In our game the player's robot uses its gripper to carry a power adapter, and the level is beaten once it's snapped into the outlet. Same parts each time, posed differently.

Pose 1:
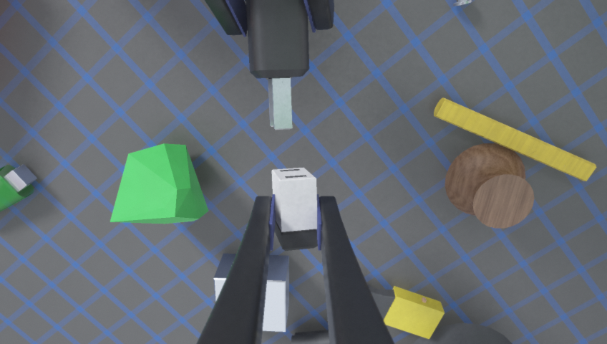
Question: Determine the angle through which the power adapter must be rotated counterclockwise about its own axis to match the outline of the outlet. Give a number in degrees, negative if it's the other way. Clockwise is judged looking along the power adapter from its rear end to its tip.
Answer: +0.8
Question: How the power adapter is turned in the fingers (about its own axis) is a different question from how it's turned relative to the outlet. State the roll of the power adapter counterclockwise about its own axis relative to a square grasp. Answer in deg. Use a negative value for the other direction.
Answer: +22.2
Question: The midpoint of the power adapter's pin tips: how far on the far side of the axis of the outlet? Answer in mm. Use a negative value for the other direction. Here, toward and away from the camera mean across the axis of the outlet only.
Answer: -0.5
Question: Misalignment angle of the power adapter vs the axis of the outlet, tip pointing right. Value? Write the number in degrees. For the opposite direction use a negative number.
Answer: 0.0
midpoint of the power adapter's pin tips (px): (280, 127)
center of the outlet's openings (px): (292, 173)

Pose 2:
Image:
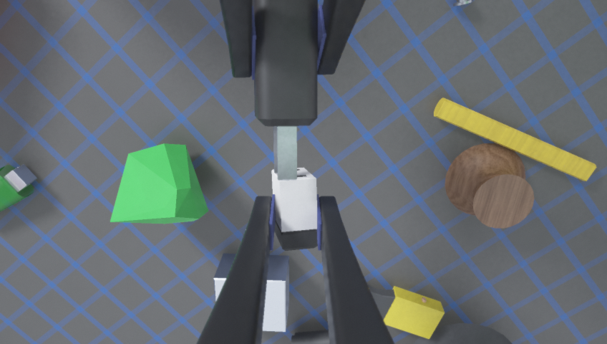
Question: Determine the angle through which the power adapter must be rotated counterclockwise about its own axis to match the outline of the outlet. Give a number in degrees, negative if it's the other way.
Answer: +2.9
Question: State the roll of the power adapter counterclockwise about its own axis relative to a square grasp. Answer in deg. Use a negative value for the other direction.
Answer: 0.0
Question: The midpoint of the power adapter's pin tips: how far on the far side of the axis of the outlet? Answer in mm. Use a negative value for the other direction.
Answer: -15.1
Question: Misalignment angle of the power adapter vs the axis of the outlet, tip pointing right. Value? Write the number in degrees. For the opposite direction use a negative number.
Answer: -1.8
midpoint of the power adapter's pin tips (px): (285, 176)
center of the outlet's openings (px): (292, 173)

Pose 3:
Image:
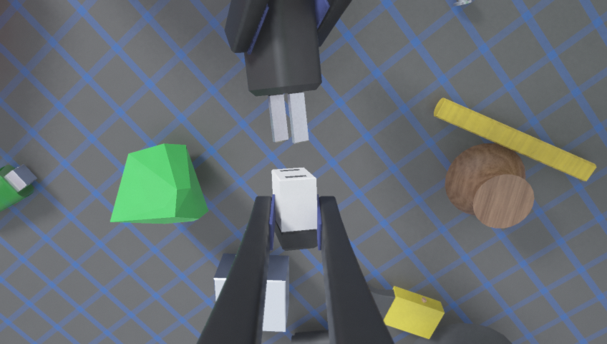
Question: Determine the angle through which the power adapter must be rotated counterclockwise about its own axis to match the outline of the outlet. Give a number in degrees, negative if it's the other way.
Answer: -26.2
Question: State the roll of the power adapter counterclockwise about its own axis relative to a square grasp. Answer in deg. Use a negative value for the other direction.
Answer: +9.6
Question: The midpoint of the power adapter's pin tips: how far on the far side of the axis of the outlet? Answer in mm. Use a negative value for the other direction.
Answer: +2.2
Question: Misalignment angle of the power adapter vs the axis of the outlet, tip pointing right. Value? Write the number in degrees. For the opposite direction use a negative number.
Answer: +4.0
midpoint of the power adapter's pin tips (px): (290, 141)
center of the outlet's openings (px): (292, 173)

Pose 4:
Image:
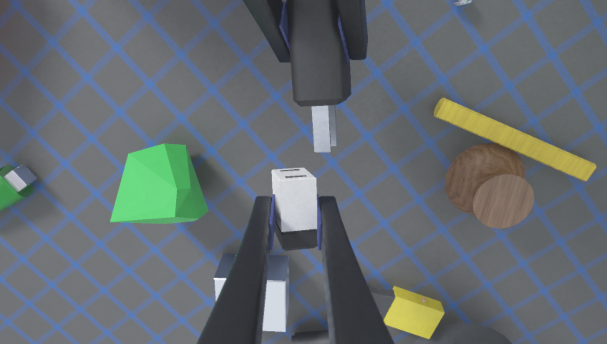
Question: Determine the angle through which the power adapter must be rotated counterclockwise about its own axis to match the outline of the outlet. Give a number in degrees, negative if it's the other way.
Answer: +25.7
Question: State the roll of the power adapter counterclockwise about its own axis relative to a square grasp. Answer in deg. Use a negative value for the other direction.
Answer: +0.1
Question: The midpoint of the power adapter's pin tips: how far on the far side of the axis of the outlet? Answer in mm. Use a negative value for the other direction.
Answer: +12.7
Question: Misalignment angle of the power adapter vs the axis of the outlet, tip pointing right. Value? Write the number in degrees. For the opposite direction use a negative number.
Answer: +1.9
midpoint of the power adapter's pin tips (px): (326, 149)
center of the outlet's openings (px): (292, 173)

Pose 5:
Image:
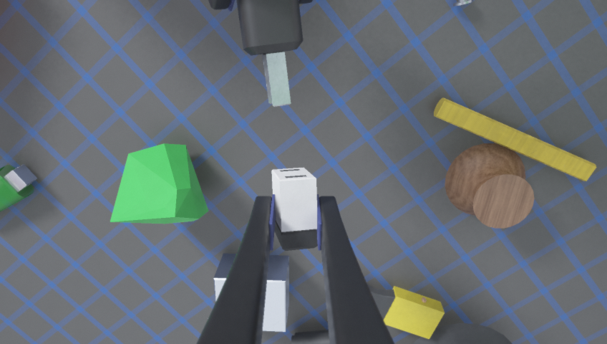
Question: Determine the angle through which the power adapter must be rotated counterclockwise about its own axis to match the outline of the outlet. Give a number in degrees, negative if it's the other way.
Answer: +1.4
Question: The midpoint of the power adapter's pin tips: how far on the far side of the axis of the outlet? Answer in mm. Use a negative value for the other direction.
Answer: -2.0
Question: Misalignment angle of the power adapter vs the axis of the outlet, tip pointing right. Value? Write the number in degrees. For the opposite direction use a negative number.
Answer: +4.8
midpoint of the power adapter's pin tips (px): (279, 104)
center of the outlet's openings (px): (292, 173)
